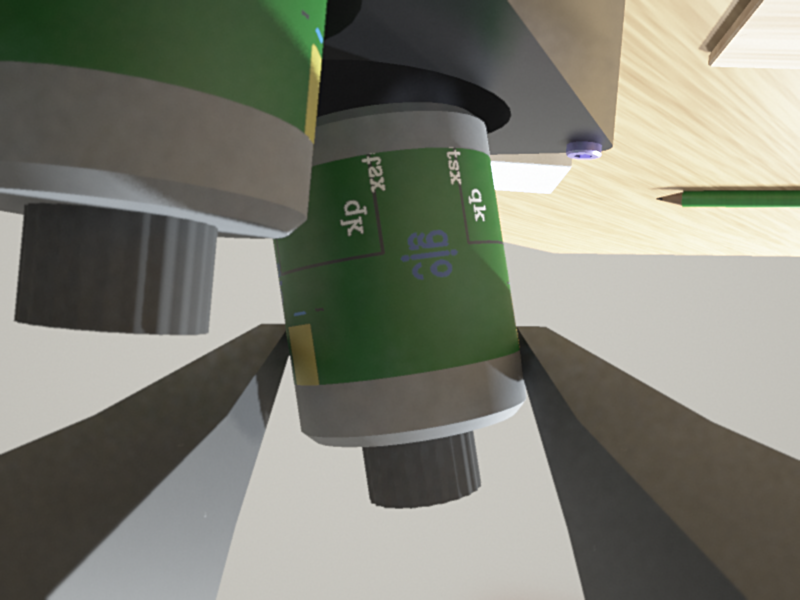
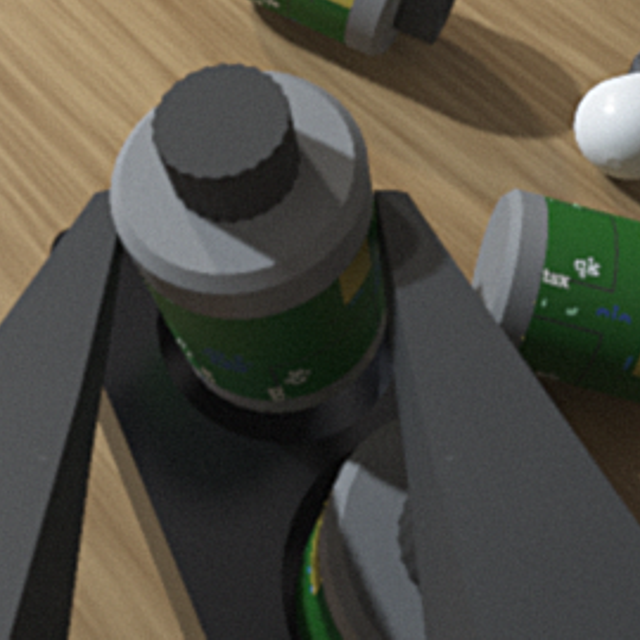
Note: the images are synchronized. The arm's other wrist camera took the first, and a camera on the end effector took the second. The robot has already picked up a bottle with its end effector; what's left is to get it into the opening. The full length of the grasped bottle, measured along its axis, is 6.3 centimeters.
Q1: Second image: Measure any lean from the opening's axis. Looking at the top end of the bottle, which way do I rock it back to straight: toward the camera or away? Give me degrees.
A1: Away from the camera, 3°

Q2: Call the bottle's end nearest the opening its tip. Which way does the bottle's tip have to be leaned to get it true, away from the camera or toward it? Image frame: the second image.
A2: Toward

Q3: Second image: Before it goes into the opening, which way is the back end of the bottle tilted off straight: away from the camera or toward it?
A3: The back end is tilted 3° toward the camera.

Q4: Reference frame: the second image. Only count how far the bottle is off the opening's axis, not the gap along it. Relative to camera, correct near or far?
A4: Far

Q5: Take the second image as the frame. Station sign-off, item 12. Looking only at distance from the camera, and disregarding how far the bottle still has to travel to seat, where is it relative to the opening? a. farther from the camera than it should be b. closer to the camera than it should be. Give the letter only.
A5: b

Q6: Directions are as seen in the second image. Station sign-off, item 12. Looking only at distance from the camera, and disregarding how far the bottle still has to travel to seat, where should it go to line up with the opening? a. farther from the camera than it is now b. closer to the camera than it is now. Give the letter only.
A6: a

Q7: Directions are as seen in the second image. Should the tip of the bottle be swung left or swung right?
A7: It should be swung left.

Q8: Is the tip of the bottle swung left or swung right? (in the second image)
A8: It's swung right.

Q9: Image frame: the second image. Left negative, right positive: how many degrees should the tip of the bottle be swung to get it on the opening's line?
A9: -13°
